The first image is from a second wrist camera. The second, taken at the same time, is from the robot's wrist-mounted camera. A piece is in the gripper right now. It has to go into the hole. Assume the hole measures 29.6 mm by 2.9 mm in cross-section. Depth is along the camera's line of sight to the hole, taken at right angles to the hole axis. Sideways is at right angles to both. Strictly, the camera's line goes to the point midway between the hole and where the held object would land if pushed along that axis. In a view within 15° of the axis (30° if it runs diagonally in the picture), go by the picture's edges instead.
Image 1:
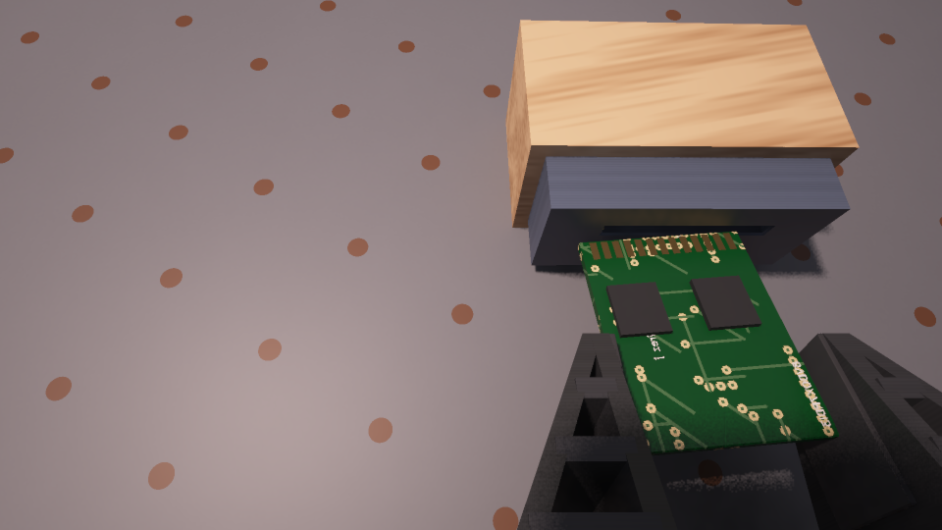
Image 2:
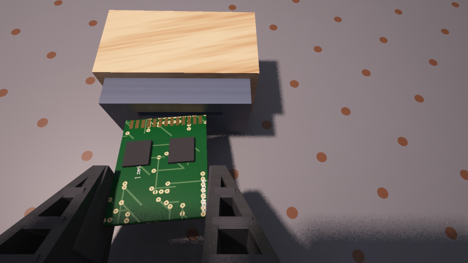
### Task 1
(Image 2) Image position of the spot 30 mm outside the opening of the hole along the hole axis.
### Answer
(174, 200)

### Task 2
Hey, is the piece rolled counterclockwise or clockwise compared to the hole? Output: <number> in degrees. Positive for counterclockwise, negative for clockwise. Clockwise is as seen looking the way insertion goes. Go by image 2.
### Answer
2

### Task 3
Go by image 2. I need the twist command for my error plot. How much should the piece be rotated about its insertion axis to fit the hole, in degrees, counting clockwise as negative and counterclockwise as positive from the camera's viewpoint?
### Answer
-2°

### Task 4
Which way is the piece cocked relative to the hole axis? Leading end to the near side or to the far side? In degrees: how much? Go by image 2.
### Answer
Far side, 11°

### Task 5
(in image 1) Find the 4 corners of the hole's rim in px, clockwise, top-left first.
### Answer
(606, 226), (772, 226), (762, 234), (601, 234)

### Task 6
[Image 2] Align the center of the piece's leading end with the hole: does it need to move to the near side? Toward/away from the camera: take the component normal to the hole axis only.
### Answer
Yes

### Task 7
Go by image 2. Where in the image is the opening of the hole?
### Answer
(181, 114)

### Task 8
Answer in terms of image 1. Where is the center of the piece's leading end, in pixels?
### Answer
(656, 239)

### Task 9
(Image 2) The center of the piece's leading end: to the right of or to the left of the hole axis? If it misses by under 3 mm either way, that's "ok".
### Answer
Left

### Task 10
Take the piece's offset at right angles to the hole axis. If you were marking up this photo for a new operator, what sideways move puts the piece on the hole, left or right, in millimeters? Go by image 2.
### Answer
Right, 4.9 mm

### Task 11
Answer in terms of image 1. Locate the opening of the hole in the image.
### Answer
(686, 230)

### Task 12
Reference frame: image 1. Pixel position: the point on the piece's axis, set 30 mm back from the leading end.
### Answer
(719, 403)

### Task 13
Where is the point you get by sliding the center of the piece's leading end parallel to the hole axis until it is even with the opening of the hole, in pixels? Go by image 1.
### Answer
(655, 233)

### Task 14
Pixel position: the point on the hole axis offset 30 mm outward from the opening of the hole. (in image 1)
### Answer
(726, 403)

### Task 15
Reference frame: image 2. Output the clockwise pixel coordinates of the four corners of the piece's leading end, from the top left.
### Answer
(125, 120), (206, 114), (206, 117), (127, 122)

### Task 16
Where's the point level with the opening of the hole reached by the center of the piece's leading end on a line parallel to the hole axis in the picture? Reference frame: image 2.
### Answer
(167, 115)

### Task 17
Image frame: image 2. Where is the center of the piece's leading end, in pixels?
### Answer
(166, 118)

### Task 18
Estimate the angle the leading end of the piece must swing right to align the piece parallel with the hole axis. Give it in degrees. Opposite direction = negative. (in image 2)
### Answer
1

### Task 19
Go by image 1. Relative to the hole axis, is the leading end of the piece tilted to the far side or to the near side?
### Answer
Far side

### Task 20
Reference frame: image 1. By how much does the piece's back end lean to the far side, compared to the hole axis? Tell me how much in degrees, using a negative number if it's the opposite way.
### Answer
-8
